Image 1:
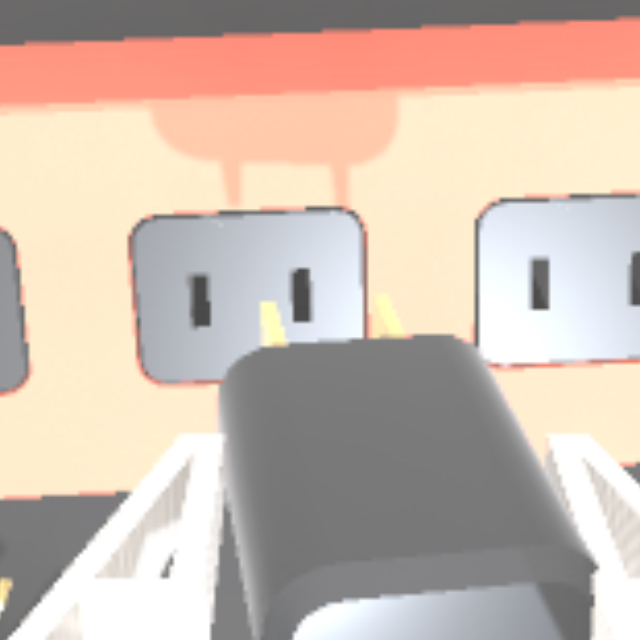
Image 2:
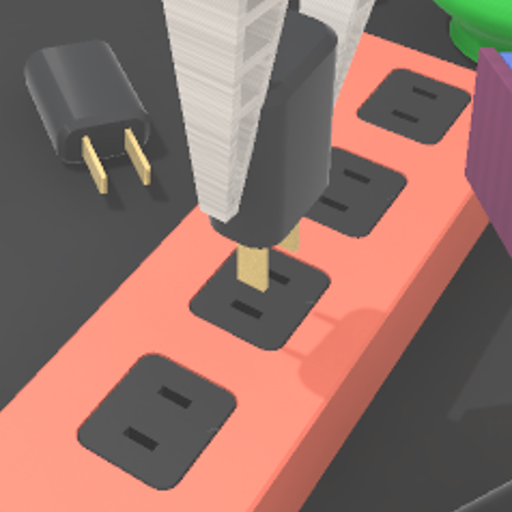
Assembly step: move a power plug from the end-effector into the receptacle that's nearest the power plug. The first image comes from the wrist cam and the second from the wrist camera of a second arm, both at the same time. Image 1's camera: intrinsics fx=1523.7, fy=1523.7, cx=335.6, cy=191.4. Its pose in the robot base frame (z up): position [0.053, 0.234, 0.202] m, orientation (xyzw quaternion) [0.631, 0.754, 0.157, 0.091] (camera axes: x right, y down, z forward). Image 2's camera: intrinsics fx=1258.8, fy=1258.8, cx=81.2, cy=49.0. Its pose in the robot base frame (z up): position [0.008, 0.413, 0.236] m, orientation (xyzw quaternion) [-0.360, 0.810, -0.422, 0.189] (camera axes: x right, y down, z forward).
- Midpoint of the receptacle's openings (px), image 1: (250, 298)
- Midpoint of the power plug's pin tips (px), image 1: (323, 321)
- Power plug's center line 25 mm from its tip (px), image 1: (363, 434)
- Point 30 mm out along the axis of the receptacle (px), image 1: (252, 416)
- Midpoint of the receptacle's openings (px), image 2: (260, 292)
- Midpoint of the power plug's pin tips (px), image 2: (268, 265)
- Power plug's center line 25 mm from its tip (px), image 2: (270, 181)
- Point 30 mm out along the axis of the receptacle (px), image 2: (271, 191)
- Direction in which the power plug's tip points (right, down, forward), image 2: [0.08, 0.77, 0.63]
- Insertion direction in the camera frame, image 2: [0.00, 0.82, 0.57]
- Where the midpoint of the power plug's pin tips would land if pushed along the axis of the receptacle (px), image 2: (261, 324)
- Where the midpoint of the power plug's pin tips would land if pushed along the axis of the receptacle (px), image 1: (315, 259)
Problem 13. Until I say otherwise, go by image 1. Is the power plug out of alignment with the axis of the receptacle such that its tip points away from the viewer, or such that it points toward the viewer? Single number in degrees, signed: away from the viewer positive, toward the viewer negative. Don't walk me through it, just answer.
-1
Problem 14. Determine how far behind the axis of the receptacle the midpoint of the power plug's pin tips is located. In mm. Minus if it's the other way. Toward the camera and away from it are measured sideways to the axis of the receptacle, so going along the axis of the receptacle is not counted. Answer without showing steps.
-4.6
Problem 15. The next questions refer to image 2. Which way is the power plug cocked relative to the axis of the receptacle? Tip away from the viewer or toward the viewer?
Away
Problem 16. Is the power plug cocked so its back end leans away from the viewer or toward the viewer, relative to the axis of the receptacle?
Toward
